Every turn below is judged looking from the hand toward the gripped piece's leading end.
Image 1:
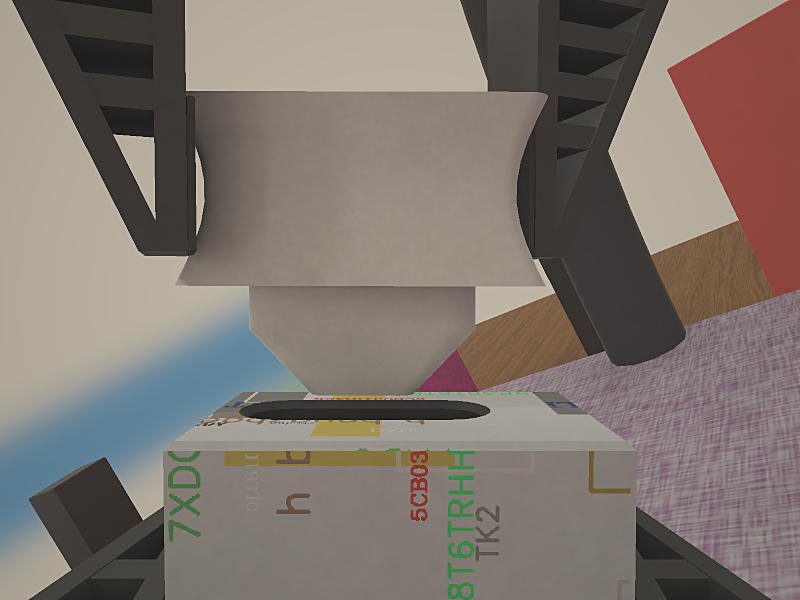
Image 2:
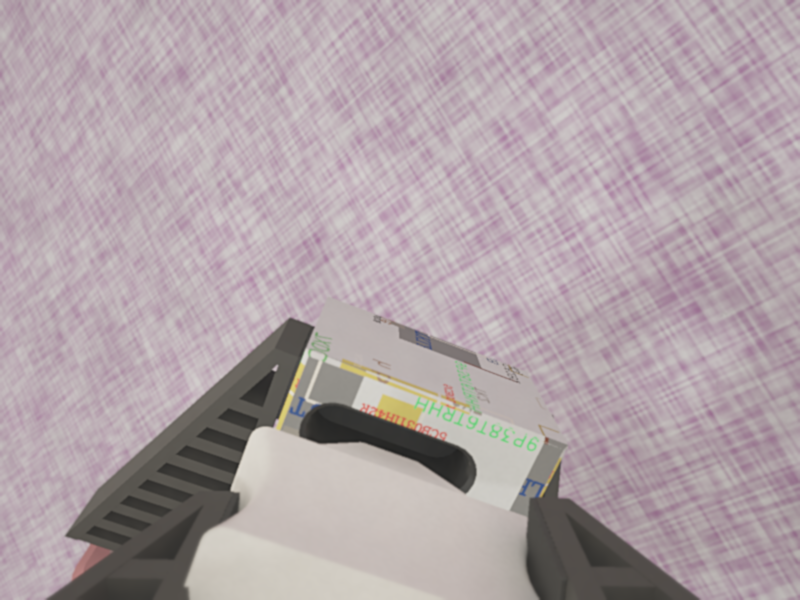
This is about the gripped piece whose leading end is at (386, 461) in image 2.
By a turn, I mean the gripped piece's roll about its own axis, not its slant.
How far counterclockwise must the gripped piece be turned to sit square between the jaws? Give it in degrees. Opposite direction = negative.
20
